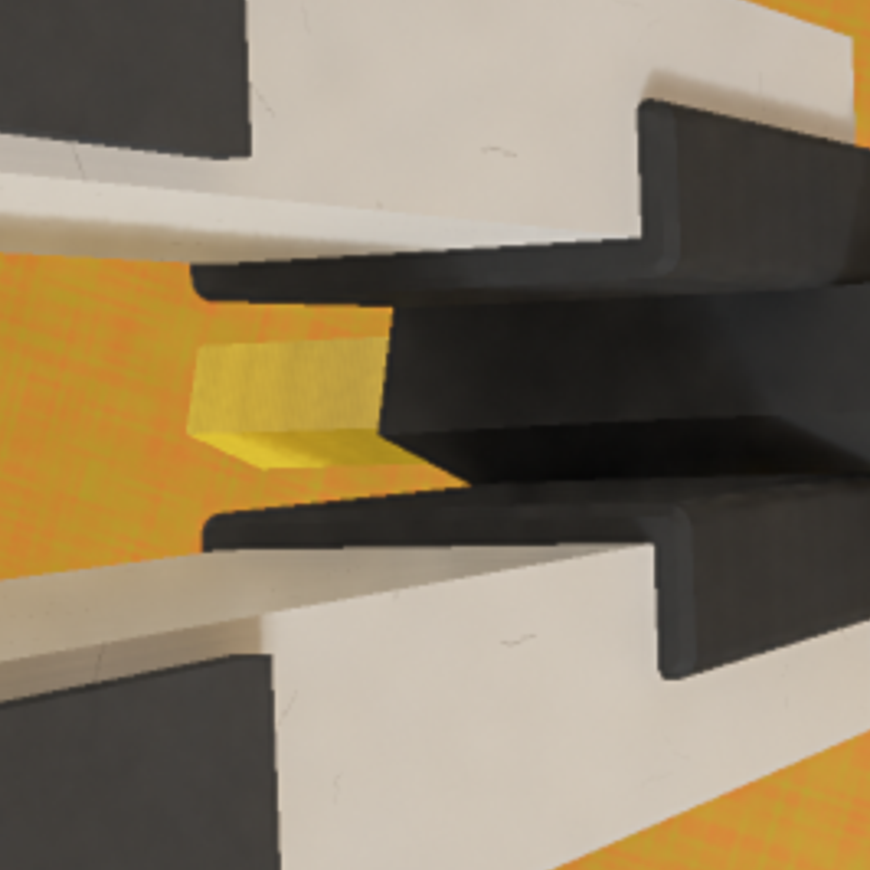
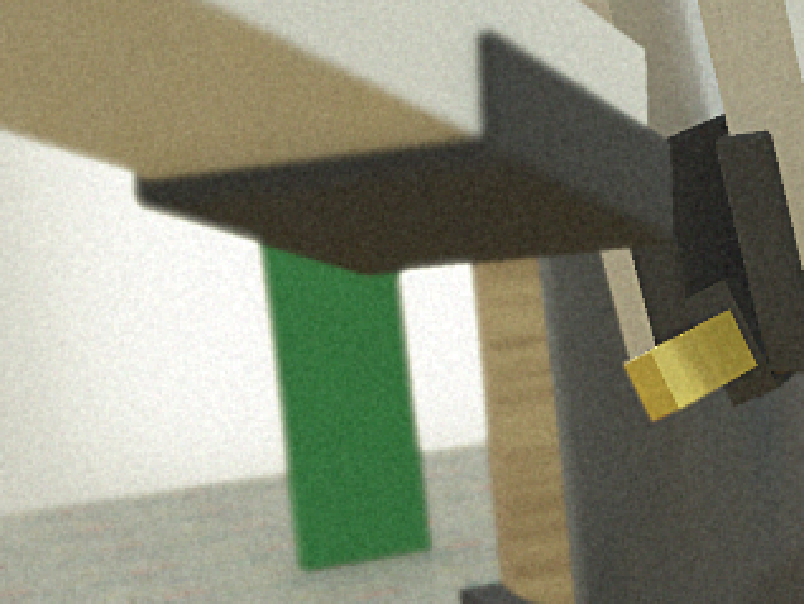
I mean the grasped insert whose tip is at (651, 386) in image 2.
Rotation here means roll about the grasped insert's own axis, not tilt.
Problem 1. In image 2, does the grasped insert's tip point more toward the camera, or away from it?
toward
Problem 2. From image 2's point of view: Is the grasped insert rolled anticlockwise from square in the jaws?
yes
